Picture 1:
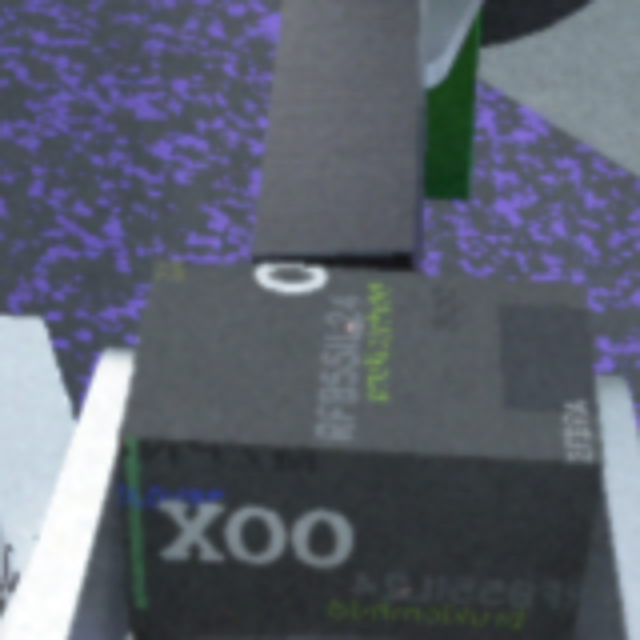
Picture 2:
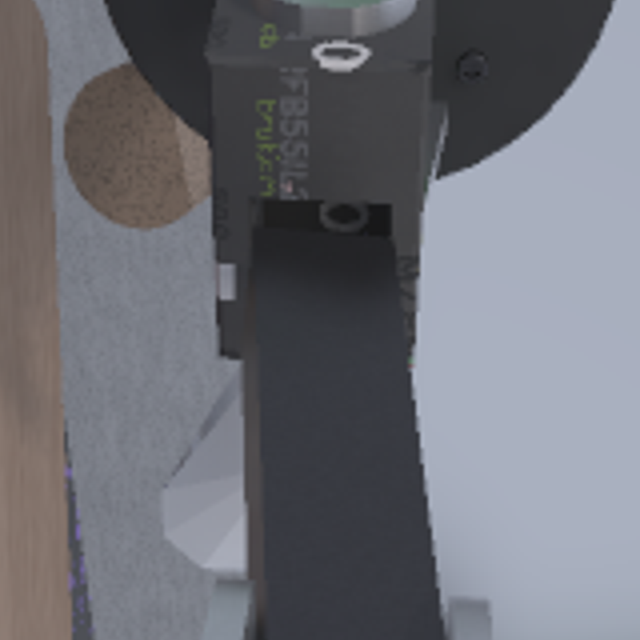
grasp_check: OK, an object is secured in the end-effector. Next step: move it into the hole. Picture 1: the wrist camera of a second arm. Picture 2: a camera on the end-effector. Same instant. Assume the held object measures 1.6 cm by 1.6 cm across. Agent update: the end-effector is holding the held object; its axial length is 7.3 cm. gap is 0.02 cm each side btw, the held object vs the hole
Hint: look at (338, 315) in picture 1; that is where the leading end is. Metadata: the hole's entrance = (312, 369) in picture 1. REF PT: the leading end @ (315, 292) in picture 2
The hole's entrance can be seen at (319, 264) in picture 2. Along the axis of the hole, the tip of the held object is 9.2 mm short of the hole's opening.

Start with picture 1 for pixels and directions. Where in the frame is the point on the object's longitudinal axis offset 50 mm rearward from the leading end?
(356, 42)
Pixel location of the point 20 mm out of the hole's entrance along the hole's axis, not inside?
(322, 256)
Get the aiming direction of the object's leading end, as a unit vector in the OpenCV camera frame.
[-0.05, 0.75, -0.66]
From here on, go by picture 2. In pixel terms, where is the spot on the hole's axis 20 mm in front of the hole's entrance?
(308, 363)
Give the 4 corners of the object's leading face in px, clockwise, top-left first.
(253, 224), (393, 236), (373, 354), (241, 344)
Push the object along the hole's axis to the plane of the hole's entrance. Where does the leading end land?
(320, 248)
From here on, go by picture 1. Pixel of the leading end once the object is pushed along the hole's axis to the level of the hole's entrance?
(334, 369)
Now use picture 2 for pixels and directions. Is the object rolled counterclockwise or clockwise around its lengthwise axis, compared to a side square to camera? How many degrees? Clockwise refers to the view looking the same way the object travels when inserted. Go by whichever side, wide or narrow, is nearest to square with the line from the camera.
clockwise, 10°
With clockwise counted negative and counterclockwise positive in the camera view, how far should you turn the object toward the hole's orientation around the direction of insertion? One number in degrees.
+6°
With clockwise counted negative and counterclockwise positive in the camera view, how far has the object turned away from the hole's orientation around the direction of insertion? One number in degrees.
-6°
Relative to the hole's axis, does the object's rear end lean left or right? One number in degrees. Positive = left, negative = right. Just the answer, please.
-6
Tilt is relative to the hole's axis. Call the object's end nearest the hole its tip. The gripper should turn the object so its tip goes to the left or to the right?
So the tip goes to the right.
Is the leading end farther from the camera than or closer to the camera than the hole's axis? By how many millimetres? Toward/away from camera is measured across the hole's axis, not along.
closer, 2.1 mm
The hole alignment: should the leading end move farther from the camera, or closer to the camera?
farther
